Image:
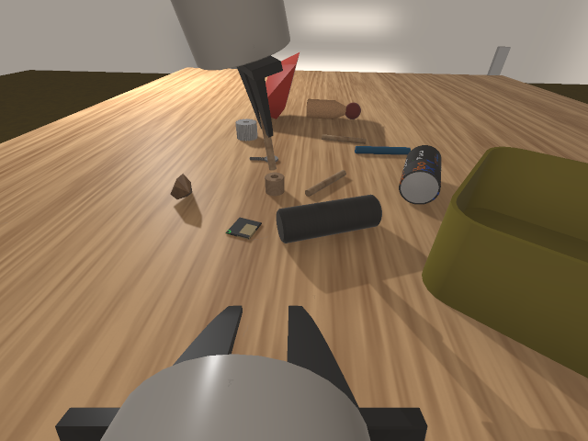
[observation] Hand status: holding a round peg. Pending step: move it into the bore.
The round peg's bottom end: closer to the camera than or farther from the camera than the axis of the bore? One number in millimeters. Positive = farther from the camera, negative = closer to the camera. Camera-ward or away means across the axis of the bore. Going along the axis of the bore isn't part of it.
2.7

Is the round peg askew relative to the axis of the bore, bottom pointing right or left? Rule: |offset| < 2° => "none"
Right

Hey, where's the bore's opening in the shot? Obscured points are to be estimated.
(274, 176)

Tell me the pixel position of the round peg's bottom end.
(272, 168)

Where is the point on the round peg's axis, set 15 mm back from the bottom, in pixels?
(270, 153)

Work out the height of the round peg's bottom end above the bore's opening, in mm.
6.3

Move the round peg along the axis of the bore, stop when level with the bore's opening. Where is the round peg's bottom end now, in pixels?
(273, 175)
